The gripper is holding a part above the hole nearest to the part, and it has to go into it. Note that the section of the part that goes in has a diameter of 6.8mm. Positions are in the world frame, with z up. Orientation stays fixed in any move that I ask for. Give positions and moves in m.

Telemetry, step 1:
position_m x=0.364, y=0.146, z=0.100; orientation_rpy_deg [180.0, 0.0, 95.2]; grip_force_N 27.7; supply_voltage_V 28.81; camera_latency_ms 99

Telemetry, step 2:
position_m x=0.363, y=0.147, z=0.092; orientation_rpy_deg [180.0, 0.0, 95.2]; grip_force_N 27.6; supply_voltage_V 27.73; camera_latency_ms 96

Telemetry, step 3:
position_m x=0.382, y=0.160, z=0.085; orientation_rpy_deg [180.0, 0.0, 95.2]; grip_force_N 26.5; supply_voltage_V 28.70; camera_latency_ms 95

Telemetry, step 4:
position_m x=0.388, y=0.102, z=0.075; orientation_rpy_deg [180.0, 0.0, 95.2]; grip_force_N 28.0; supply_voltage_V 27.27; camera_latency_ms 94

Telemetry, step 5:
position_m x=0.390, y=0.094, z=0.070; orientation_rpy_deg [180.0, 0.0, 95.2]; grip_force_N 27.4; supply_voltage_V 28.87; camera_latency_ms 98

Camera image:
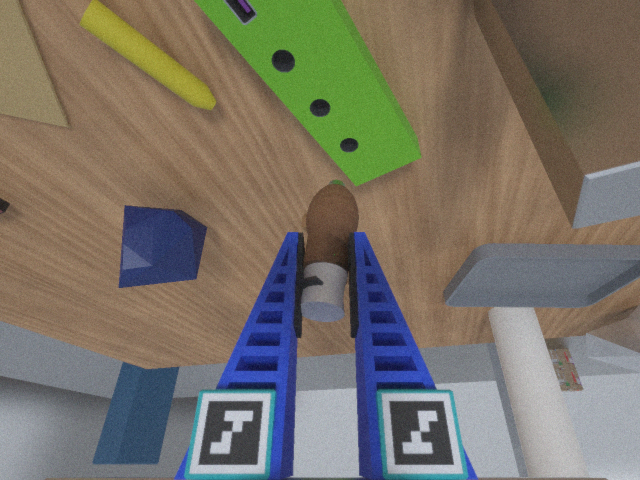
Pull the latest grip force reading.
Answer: 27.4 N
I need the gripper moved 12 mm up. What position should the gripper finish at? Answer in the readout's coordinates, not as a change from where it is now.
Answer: x=0.390, y=0.094, z=0.082
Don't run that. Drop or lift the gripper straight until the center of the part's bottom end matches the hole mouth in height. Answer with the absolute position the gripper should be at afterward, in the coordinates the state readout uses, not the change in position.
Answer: x=0.390, y=0.094, z=0.042
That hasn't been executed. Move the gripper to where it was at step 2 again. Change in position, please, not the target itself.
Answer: x=-0.027, y=0.053, z=0.022
